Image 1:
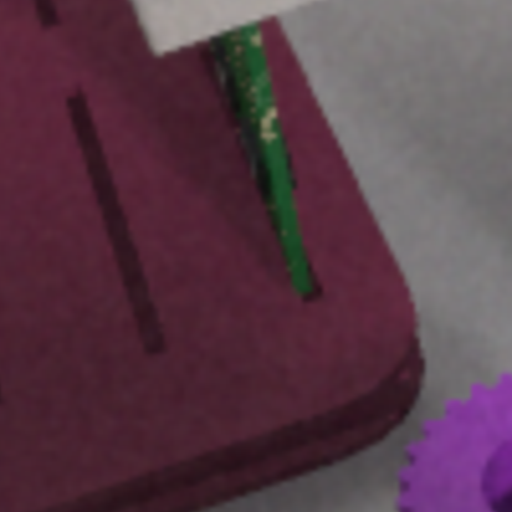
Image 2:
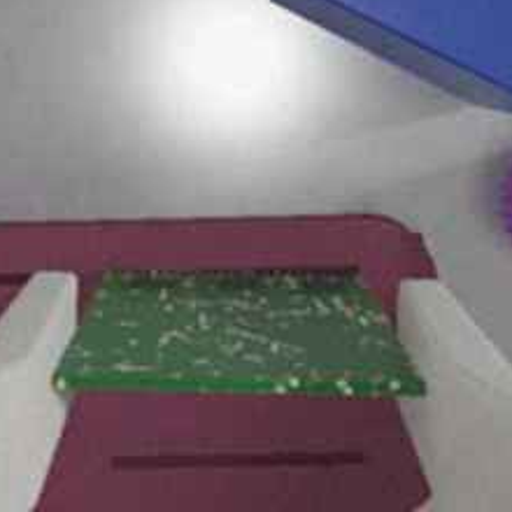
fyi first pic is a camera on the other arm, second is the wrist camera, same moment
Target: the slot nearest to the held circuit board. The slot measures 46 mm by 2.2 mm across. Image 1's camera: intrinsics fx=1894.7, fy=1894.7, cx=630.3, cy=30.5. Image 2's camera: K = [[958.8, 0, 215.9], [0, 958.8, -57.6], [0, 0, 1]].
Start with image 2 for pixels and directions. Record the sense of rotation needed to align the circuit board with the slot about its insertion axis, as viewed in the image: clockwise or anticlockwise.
anticlockwise
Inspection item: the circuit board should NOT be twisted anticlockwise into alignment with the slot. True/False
False
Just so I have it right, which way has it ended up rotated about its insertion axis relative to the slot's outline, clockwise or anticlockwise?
Clockwise
